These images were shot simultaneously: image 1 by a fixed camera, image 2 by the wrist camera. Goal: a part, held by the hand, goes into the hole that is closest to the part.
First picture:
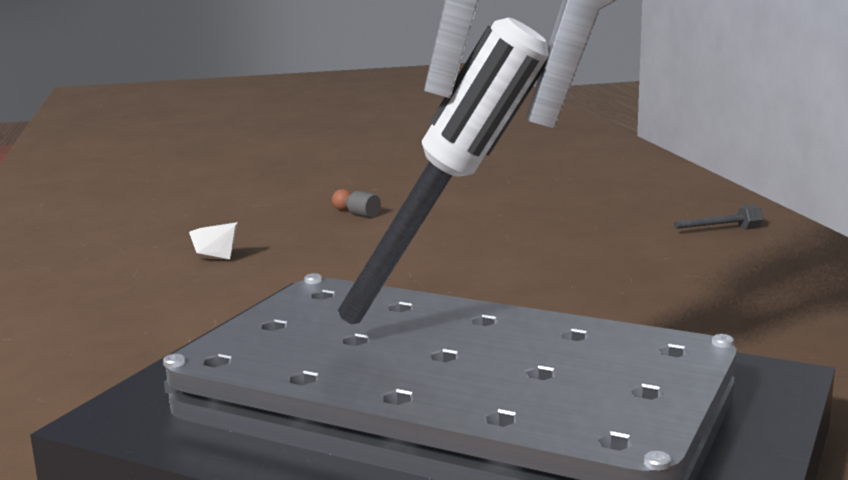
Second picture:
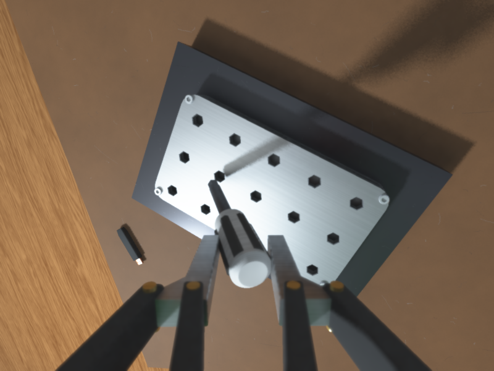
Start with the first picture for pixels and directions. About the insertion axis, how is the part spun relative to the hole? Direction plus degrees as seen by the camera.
CCW 20°
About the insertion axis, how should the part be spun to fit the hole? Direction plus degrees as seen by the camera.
CW 20°
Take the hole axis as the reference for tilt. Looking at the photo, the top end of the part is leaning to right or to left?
right
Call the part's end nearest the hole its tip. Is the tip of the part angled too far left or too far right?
Too far left
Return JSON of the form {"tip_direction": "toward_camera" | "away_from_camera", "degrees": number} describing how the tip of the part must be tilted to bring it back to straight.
{"tip_direction": "toward_camera", "degrees": 9}
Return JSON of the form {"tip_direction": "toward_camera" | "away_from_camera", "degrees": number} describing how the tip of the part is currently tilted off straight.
{"tip_direction": "away_from_camera", "degrees": 9}
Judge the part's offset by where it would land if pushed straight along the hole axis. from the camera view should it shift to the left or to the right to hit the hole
to the right
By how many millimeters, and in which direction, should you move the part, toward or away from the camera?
3.4 mm away from the camera
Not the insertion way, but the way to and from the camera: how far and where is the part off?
3.4 mm too close to the camera
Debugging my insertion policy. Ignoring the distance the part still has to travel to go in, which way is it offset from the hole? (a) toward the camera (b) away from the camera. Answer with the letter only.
a
